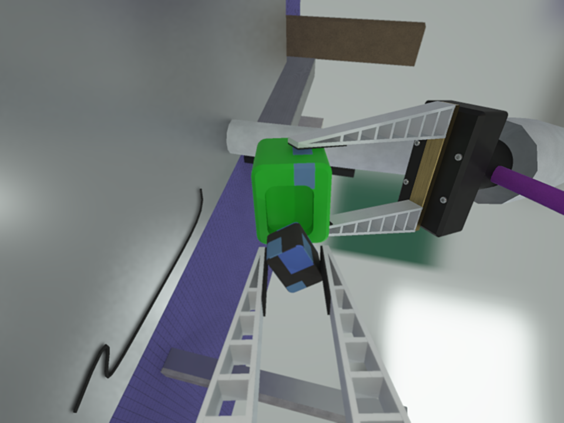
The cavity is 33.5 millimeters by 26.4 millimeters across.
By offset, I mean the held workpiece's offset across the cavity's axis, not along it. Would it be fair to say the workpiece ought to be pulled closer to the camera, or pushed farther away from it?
pulled
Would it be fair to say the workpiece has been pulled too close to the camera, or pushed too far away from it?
pushed
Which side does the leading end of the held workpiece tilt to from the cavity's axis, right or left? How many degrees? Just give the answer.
2 degrees left
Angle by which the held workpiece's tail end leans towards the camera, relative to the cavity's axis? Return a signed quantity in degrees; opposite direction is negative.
-1
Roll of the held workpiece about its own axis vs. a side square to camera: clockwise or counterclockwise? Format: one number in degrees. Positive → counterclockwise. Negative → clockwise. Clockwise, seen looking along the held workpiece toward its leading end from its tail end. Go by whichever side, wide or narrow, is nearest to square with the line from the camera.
23
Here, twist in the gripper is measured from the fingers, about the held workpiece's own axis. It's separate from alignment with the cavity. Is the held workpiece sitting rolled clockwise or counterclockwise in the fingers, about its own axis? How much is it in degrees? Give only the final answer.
27 degrees counterclockwise
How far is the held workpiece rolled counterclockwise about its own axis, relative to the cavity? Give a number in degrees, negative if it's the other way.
27
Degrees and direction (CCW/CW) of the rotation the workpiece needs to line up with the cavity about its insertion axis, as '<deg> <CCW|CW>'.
27 CW
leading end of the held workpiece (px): (293,245)
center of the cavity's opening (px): (289,212)
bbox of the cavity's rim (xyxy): [264, 184, 314, 237]
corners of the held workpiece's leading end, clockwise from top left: (264,235), (298,220), (319,255), (288,268)
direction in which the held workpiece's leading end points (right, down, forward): [-0.03, -0.52, 0.85]
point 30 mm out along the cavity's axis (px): (291,245)
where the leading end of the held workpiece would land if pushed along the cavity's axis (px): (292,234)
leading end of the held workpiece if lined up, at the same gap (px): (290,223)
